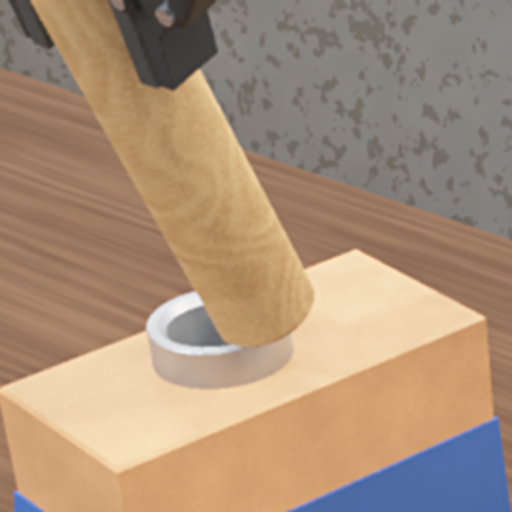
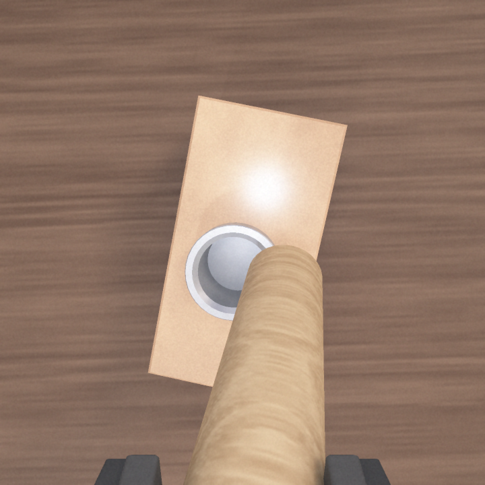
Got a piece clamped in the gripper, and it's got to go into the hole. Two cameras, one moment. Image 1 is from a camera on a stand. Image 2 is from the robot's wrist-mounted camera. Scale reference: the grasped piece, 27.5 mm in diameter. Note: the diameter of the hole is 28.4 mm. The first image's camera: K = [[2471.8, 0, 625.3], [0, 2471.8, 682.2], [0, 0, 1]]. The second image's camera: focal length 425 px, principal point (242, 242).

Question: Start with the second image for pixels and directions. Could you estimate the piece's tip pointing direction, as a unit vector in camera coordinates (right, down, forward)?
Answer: [0.16, -0.43, 0.89]

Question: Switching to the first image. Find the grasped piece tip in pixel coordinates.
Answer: (269, 316)

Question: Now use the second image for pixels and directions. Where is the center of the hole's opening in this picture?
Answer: (233, 273)

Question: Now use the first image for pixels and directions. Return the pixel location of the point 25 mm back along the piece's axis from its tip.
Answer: (230, 243)

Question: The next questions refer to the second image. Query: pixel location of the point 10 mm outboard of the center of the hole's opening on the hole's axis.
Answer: (231, 278)

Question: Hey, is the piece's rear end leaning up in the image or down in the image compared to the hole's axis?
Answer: down

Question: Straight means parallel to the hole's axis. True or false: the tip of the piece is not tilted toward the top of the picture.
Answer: False

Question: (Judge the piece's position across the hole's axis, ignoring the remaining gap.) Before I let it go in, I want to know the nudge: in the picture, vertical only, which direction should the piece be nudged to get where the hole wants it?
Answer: Down

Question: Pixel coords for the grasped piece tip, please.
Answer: (284, 275)

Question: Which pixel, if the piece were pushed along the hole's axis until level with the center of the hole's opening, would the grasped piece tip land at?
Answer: (284, 272)

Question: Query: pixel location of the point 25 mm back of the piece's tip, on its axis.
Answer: (279, 314)

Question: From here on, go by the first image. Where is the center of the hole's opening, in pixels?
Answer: (217, 319)

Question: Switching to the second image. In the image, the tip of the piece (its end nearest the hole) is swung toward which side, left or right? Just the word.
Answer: right

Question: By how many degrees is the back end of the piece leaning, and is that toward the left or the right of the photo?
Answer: 6.2°, toward the left.

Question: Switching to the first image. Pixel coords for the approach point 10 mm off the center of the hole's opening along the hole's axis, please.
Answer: (212, 285)

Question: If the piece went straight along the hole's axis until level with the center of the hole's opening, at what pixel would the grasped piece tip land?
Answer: (272, 337)
